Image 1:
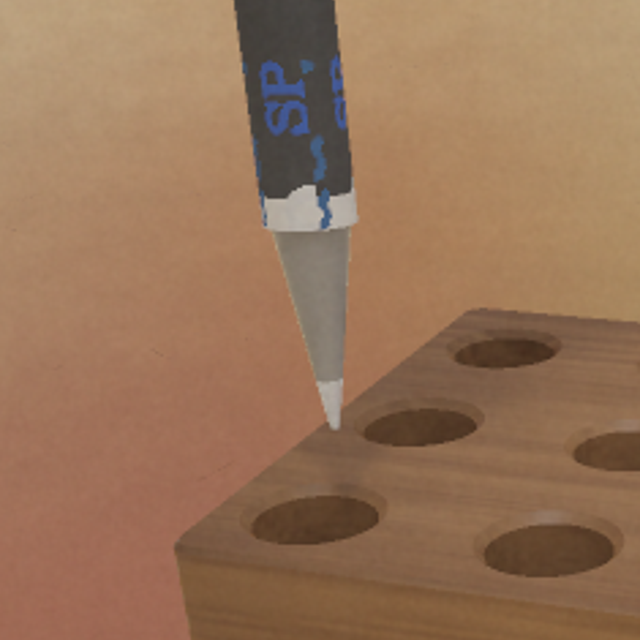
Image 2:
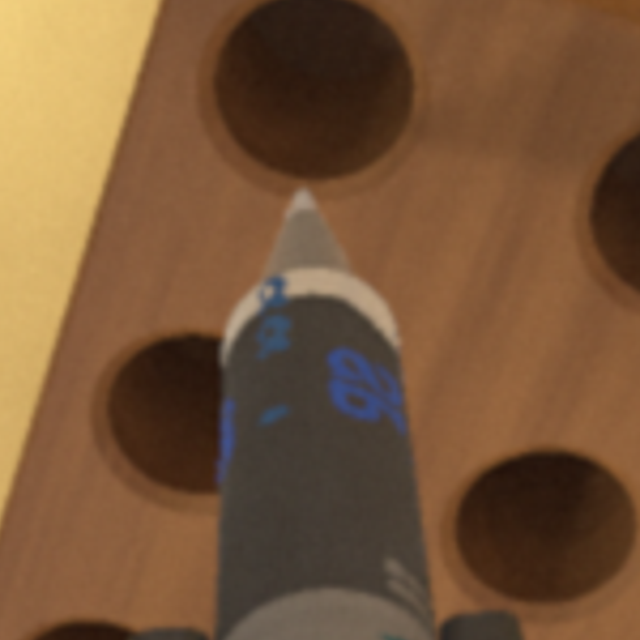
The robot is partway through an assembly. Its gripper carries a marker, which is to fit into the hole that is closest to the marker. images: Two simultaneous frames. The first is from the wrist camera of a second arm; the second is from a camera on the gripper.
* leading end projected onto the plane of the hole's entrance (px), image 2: (315, 140)
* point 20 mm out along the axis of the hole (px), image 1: (297, 390)

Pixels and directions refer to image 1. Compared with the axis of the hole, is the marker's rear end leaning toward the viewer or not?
no

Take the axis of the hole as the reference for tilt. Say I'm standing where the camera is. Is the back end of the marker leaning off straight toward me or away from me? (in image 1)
Away
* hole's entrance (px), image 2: (312, 93)
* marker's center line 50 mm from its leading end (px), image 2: (318, 478)
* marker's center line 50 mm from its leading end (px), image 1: (293, 77)

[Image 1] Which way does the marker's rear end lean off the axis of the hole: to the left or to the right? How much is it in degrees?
right, 1°
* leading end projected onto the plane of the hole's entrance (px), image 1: (345, 511)
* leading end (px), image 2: (303, 196)
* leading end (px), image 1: (335, 427)
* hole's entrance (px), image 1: (314, 512)

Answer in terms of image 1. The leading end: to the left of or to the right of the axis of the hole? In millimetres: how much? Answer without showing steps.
right, 5 mm

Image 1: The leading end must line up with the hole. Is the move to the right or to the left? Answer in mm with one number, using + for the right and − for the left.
-5
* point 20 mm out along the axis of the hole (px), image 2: (293, 173)
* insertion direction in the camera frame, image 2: [0.20, -0.36, 0.91]
